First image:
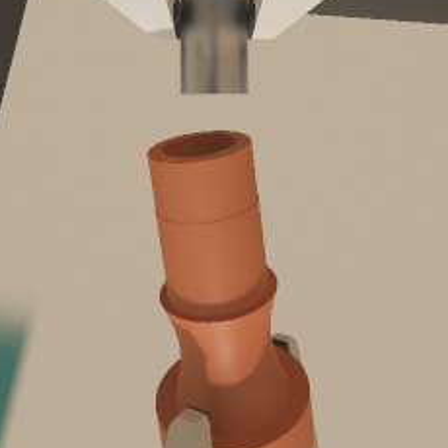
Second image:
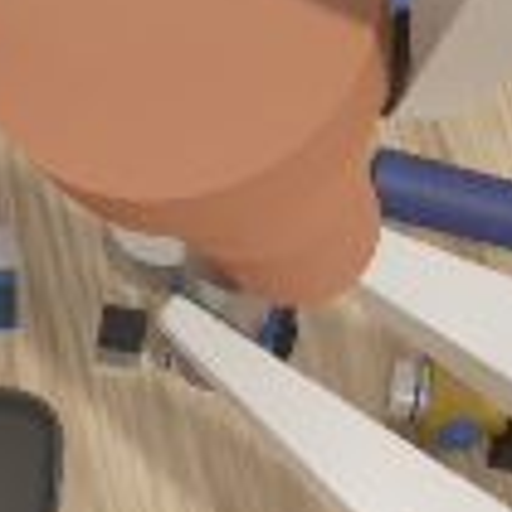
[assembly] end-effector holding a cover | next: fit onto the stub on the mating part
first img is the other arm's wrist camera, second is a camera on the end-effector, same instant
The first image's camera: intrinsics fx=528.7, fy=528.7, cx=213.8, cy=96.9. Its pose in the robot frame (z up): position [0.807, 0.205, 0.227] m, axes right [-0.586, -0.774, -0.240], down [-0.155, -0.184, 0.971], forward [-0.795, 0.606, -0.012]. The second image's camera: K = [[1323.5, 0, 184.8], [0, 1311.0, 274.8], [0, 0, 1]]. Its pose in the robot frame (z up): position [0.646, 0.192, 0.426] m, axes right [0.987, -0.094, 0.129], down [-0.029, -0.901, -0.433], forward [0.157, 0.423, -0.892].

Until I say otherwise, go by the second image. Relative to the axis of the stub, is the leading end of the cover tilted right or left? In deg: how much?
14° right

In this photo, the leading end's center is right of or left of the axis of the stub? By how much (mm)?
9.5 mm right

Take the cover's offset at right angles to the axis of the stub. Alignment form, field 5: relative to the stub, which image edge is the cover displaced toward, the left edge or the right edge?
Right edge
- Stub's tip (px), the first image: [214, 93]
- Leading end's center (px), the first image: [199, 144]
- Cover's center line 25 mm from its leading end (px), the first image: [211, 234]
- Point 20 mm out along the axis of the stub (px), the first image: [214, 166]
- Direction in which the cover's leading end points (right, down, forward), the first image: [-0.12, -0.97, -0.19]
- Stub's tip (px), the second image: [236, 240]
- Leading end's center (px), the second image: [297, 227]
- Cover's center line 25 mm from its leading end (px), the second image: [271, 180]
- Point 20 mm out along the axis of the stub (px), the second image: [241, 207]
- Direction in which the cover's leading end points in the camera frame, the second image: [0.23, 0.24, 0.94]
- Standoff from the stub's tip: 13.4 mm
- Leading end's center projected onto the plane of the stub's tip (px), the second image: [290, 248]
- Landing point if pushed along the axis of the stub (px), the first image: [199, 93]

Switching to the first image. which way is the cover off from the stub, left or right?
left

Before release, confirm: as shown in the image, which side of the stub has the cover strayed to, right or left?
Left
